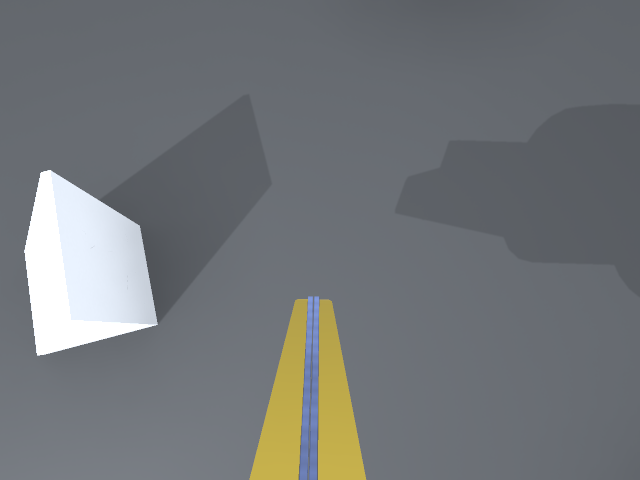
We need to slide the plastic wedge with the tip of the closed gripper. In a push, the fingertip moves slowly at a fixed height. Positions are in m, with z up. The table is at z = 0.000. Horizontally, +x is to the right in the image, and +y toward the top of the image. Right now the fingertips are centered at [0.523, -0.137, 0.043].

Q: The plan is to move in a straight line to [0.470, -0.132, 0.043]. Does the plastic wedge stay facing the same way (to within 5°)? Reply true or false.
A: false
